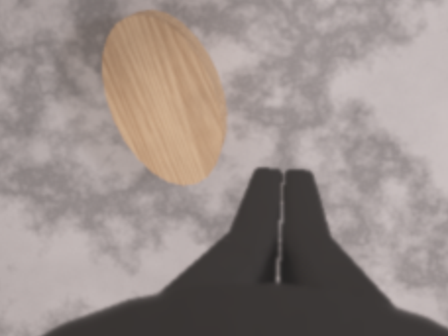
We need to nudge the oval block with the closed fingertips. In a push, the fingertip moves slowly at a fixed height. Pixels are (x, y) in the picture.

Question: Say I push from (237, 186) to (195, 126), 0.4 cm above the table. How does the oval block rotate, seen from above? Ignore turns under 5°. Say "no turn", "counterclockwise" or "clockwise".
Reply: no turn
